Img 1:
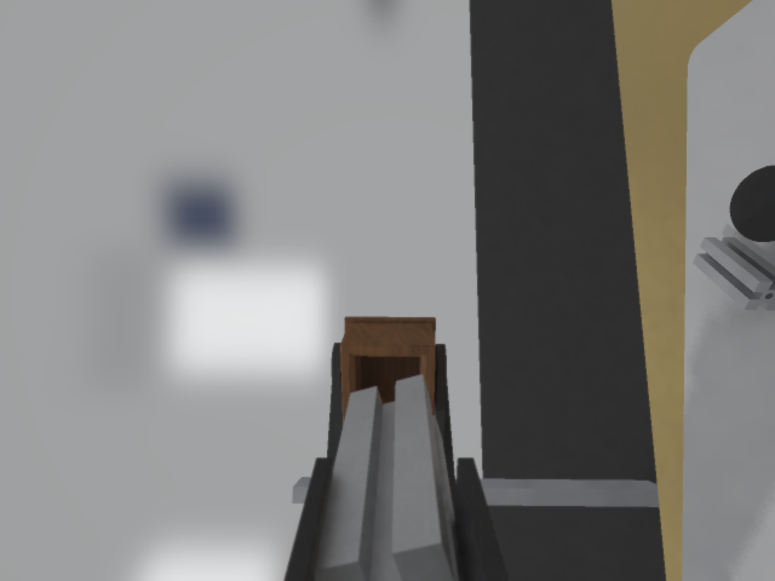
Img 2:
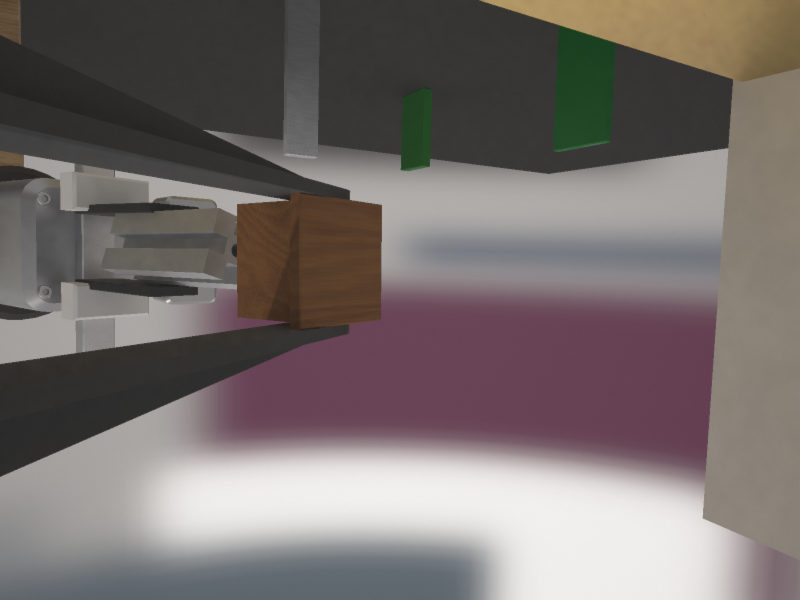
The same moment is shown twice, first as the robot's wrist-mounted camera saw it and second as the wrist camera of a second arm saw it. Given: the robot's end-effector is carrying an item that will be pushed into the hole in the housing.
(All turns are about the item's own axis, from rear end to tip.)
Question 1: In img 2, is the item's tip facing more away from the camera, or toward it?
Toward

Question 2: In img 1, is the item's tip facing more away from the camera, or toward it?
Away

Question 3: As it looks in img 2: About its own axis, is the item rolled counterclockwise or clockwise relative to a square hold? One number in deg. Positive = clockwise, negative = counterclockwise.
+17

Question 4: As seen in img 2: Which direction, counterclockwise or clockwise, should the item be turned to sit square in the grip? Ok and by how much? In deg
17 deg counterclockwise

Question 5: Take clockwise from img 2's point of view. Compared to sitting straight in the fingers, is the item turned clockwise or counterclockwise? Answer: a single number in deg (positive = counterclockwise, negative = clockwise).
-17
